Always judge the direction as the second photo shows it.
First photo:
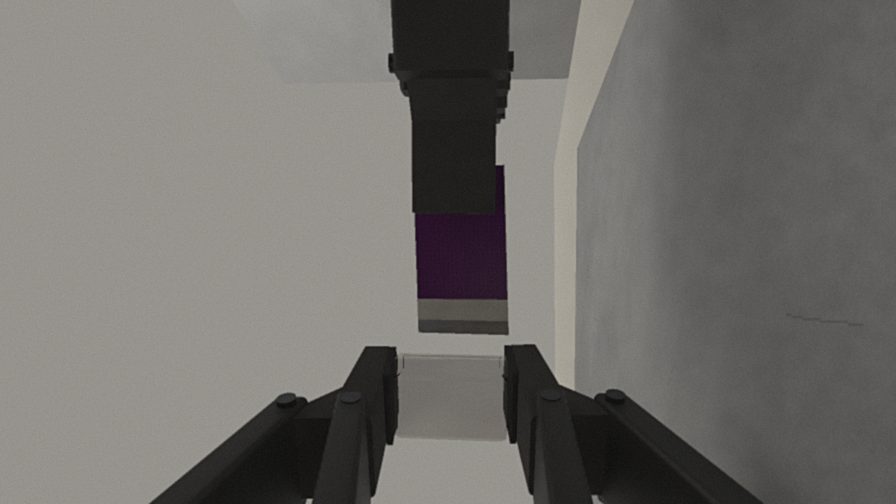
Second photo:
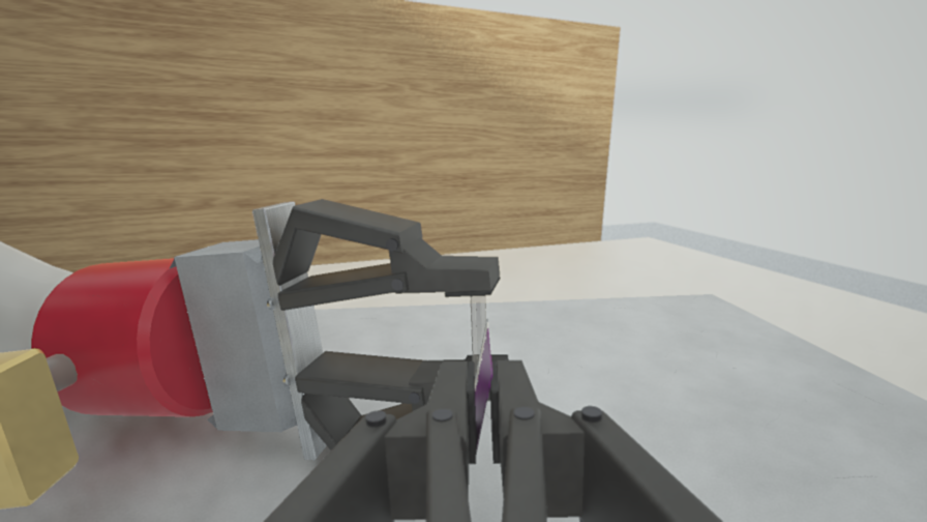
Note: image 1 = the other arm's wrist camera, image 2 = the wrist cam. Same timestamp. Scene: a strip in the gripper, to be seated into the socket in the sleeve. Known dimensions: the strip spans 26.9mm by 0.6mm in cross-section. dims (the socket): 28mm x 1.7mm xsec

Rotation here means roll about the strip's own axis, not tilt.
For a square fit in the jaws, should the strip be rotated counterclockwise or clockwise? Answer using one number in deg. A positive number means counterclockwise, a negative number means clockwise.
12
